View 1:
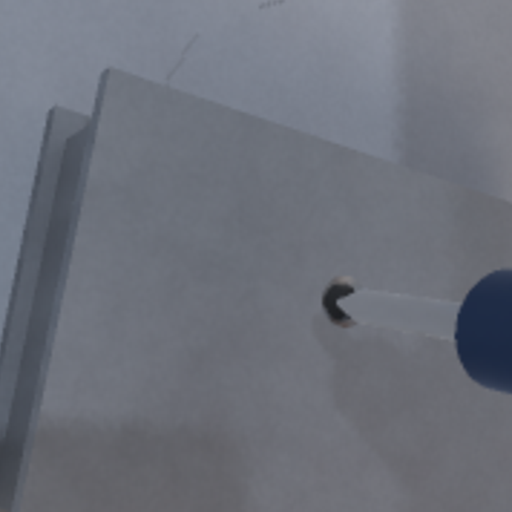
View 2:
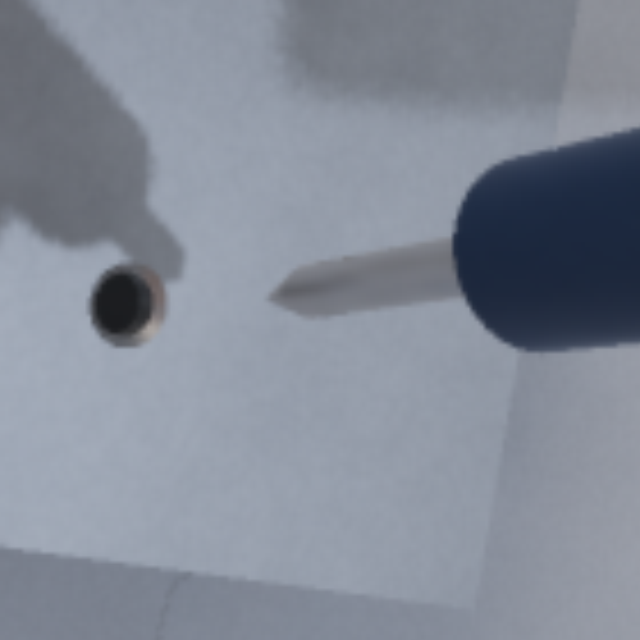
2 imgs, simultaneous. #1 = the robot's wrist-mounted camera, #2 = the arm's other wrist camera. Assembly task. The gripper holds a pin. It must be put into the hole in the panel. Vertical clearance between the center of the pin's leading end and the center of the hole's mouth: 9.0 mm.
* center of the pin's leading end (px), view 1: x=338, y=302
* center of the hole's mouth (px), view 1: x=344, y=301
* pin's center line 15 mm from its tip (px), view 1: x=416, y=315
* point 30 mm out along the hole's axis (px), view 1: x=510, y=277
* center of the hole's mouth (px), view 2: x=128, y=305
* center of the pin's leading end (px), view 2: x=270, y=298
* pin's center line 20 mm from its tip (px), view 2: x=442, y=269
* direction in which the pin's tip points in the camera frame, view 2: [-0.42, 0.15, 0.90]
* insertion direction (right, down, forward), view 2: [-0.42, 0.00, 0.91]
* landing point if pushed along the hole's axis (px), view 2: x=208, y=288
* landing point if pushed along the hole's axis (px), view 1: x=297, y=308
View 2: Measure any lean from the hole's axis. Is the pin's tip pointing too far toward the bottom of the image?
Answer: Yes
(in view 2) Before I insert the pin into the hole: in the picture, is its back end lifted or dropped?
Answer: Lifted
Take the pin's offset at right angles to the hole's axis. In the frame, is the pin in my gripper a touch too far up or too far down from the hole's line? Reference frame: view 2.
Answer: up
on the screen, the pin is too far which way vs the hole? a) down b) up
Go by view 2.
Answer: b
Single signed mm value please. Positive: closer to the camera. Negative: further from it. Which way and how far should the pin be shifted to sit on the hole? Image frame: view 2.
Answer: 5.7
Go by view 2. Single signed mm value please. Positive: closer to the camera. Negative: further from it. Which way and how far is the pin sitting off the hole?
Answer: -5.7
